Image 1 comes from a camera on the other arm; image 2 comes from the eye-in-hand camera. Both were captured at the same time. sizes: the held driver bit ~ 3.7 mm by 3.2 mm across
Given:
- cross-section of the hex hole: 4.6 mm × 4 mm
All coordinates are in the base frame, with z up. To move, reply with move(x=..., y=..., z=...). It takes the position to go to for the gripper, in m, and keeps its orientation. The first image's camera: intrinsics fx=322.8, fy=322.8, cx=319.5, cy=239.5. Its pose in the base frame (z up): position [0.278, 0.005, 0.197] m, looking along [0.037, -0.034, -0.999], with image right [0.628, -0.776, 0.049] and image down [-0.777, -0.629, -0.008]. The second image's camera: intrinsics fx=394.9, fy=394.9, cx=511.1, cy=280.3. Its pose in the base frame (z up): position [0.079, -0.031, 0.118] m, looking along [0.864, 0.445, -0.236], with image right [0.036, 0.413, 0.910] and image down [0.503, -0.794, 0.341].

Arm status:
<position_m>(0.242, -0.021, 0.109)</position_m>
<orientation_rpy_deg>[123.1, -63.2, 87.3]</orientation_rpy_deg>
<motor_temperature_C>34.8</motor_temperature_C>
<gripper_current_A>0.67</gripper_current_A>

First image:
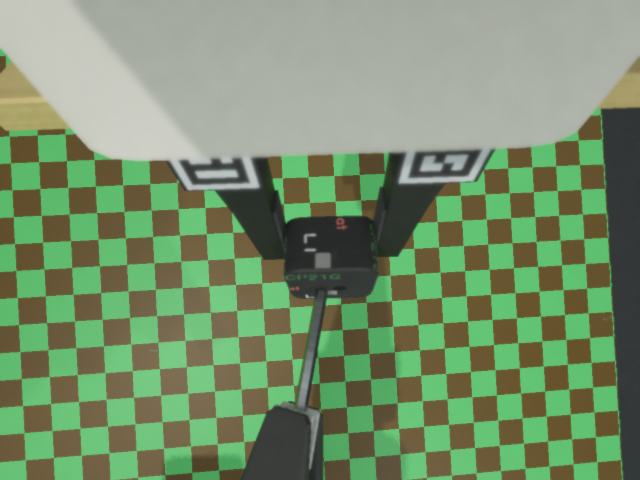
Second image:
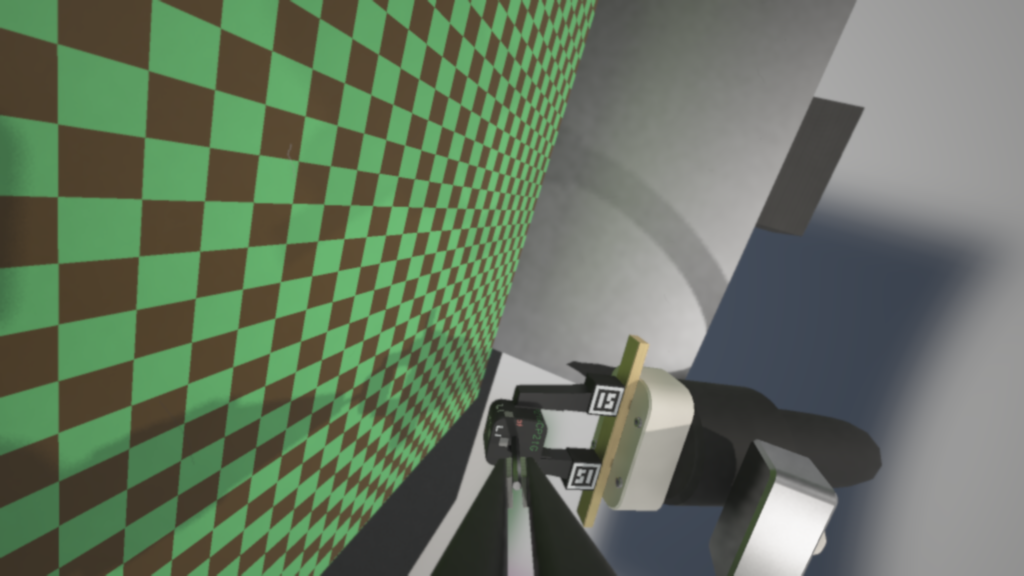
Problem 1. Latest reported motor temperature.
34.8 C
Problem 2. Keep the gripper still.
move(x=0.242, y=-0.021, z=0.109)
